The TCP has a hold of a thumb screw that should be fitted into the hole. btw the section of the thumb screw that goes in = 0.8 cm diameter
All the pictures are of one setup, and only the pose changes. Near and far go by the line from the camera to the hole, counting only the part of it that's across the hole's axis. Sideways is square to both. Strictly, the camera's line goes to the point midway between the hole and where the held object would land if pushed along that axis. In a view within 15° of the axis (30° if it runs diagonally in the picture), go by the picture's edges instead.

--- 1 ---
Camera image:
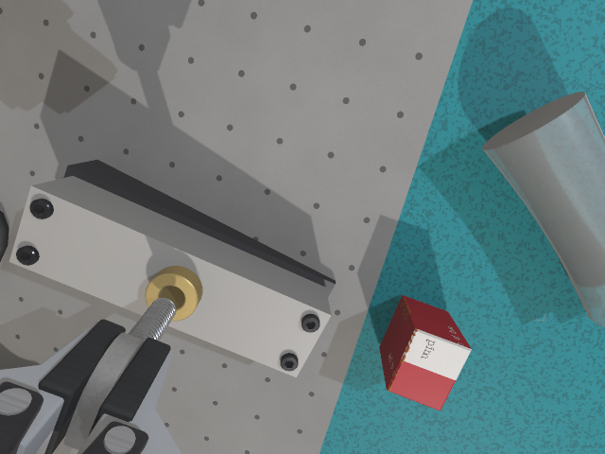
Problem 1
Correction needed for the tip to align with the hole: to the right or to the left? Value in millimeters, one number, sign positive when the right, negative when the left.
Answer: 0

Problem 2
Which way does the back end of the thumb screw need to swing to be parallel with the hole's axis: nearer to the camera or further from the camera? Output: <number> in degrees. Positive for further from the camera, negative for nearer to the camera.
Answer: 0

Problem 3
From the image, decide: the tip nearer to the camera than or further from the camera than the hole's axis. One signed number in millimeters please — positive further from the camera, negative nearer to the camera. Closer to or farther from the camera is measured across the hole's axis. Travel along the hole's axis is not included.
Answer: 0

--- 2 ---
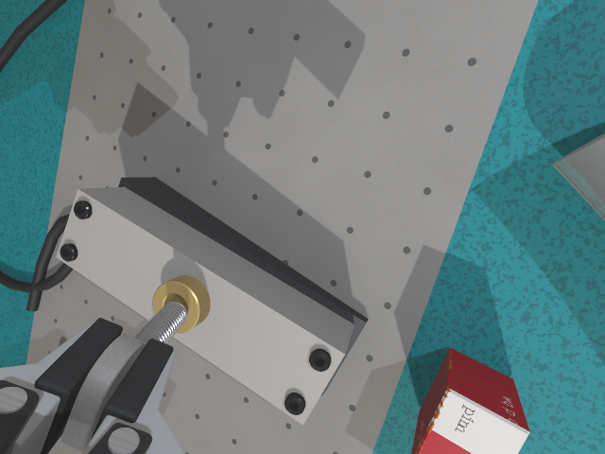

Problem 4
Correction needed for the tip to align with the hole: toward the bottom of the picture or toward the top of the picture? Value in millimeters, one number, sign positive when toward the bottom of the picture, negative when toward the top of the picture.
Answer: -1

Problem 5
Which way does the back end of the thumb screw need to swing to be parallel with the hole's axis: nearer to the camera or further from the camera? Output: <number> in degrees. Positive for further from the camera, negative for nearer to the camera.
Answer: 6

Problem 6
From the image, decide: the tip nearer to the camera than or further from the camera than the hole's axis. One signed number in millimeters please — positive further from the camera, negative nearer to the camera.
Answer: -1

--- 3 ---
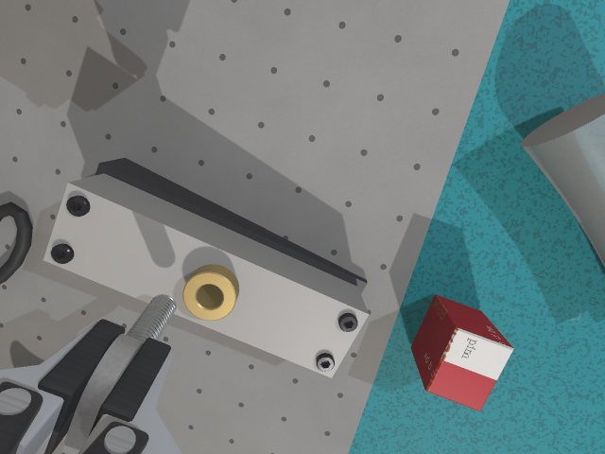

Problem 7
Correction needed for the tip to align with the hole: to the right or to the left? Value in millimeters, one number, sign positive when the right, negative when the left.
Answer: 11

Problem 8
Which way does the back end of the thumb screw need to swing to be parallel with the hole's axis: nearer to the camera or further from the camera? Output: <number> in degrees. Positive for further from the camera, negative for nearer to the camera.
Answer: -3

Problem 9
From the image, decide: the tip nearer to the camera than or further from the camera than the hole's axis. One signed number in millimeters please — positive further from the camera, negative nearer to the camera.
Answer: 7

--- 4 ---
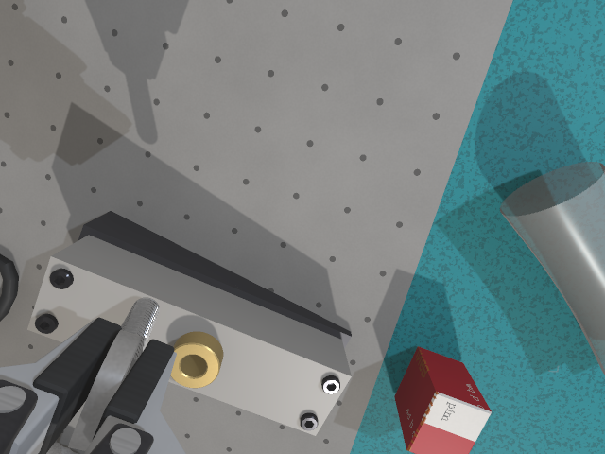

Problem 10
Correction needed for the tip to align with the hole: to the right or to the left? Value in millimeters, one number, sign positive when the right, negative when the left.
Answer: 21

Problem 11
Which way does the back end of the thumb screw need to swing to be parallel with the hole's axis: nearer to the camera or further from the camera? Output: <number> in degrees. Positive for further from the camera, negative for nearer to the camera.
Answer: 4

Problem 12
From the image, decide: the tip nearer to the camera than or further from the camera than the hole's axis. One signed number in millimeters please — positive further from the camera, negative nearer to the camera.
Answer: -13

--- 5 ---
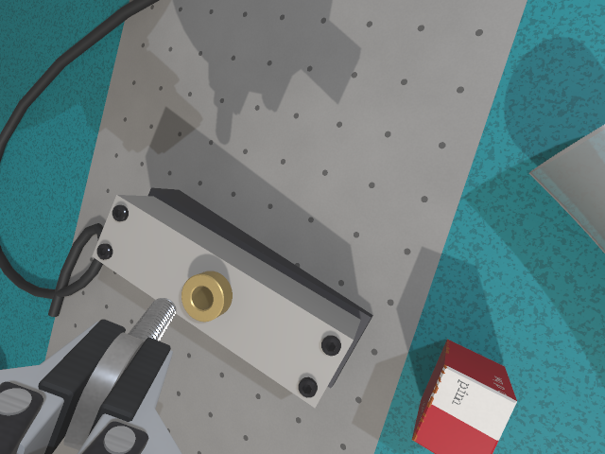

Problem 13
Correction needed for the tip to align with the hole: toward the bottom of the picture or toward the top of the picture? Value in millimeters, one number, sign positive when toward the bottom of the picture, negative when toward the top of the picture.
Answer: 2

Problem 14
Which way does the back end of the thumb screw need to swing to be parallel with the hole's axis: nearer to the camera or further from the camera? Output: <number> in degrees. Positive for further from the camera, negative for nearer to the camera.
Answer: 10

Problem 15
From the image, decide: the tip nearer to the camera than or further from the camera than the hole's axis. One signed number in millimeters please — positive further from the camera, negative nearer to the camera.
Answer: 1

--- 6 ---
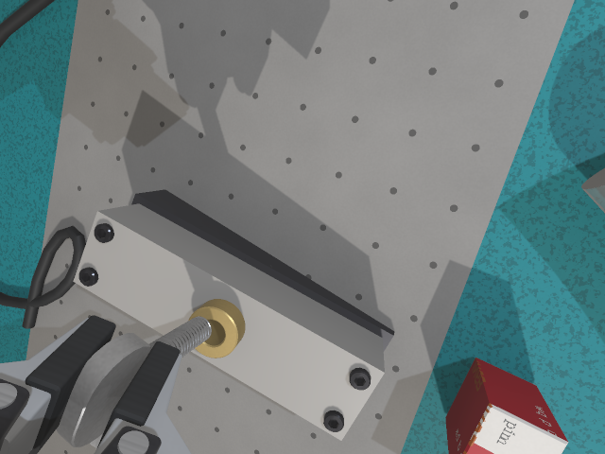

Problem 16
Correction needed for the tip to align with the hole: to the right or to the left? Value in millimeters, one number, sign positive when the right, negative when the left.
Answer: 3

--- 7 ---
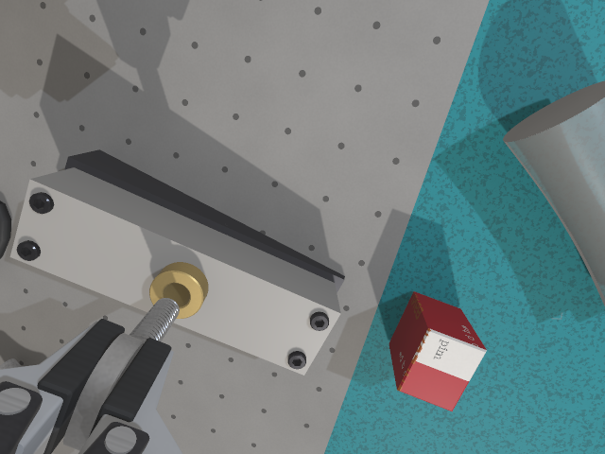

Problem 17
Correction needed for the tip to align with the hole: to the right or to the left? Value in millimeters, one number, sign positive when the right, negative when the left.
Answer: 0

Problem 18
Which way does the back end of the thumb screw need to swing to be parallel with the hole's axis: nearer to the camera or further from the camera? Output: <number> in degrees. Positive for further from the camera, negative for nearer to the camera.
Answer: 1

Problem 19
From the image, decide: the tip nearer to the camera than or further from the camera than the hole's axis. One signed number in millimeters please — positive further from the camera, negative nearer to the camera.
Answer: 3

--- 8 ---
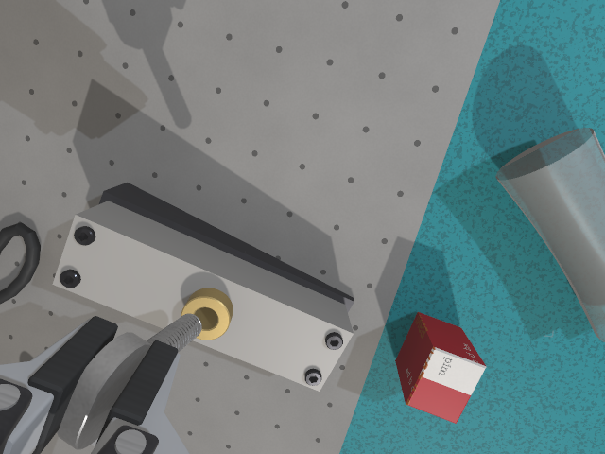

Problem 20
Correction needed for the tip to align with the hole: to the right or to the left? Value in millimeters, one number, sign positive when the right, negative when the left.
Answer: 3

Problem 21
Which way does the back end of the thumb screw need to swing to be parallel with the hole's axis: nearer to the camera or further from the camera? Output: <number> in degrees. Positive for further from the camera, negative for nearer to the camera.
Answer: 2

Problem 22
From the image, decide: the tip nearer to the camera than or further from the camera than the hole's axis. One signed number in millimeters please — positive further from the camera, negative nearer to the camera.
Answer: -5
